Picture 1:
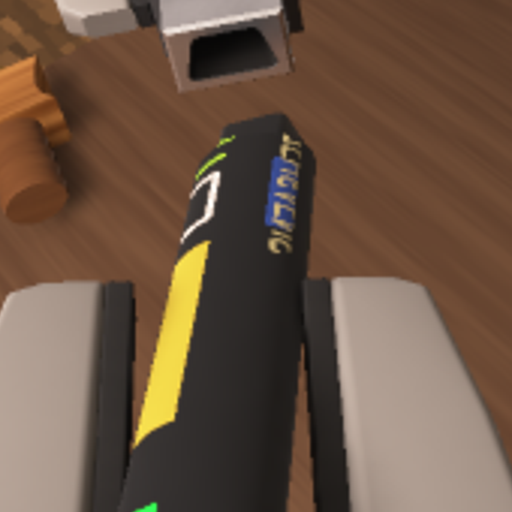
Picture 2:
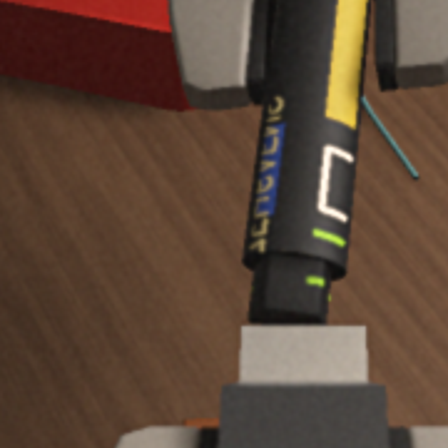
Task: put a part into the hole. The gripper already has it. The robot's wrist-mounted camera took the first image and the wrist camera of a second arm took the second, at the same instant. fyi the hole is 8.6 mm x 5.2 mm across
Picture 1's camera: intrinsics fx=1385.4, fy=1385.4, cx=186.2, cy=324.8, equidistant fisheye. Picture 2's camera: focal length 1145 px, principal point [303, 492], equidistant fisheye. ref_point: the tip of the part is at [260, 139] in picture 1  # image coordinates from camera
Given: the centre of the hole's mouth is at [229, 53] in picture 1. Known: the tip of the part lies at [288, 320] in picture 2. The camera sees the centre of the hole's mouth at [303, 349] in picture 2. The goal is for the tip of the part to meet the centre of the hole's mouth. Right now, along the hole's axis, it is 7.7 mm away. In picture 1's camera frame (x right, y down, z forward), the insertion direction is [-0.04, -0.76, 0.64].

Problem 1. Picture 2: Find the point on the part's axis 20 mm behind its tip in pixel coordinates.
[306, 156]
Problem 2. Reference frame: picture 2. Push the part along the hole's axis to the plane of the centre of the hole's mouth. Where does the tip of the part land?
[287, 379]
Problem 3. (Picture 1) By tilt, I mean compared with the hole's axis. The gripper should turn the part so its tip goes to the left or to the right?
So the tip goes to the left.
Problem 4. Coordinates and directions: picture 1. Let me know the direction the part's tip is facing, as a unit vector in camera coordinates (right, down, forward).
[0.12, -0.57, 0.81]
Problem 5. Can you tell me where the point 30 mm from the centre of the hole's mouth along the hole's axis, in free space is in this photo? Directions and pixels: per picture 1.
[251, 286]
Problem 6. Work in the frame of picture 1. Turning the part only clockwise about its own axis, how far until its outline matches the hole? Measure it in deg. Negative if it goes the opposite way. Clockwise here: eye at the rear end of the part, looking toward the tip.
+7.0
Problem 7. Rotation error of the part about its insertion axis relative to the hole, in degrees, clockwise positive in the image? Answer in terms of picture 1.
-7.0
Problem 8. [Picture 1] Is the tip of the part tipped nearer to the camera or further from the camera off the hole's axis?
Further
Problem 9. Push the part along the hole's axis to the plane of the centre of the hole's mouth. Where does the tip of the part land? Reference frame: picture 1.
[254, 87]
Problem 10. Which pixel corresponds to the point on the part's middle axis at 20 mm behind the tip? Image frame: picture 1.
[243, 252]
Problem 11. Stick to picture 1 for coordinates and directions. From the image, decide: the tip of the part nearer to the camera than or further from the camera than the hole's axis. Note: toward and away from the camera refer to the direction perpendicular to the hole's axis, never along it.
Further
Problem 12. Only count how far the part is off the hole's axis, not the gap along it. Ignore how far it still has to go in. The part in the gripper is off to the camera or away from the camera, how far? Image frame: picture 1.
Away from the camera, 4.6 mm.
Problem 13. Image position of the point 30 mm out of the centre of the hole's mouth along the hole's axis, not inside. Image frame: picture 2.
[303, 142]
